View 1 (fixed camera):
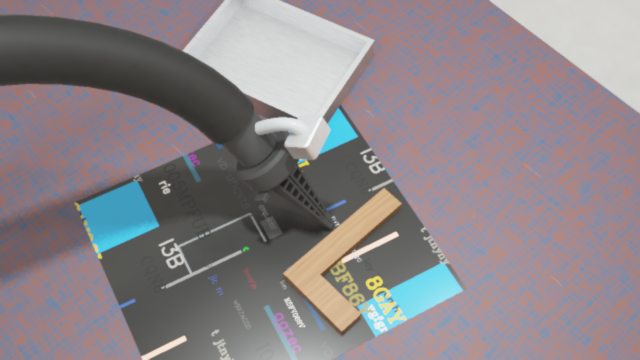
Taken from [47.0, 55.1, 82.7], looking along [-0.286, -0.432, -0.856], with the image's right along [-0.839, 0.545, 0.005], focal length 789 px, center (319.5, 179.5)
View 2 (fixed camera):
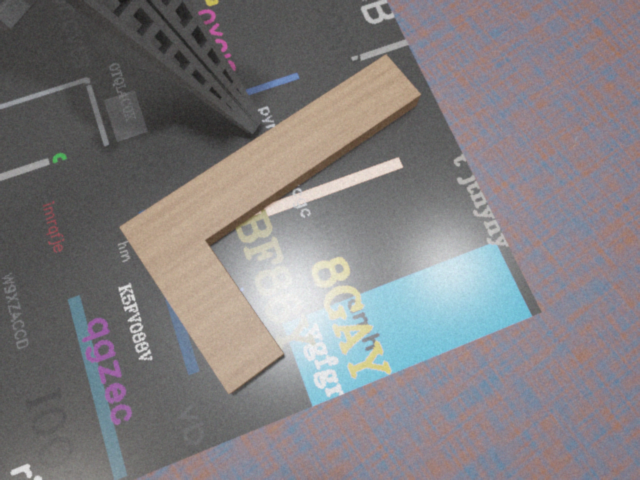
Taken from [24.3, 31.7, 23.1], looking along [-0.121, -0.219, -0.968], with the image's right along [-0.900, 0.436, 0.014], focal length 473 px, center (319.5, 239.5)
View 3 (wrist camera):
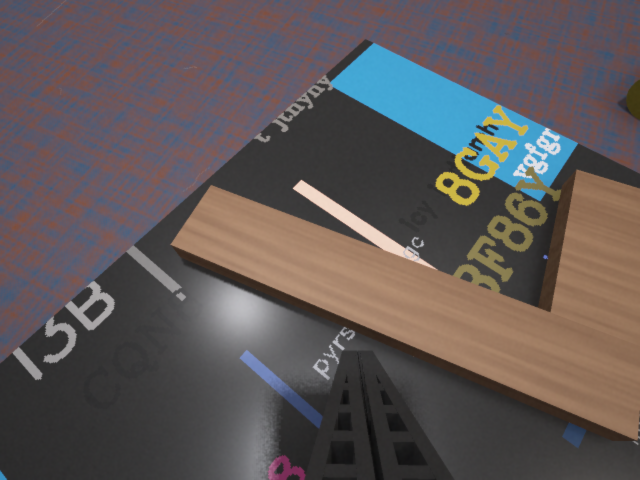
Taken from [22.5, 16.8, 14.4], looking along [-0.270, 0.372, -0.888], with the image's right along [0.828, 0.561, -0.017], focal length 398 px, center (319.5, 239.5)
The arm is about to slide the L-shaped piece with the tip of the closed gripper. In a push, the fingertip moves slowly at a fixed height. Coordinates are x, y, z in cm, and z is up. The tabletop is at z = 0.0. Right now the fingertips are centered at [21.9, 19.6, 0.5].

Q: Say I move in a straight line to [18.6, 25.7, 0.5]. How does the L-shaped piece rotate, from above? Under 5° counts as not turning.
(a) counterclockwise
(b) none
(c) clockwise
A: c

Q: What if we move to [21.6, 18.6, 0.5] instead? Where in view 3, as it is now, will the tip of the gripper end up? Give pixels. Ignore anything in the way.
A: [335, 377]
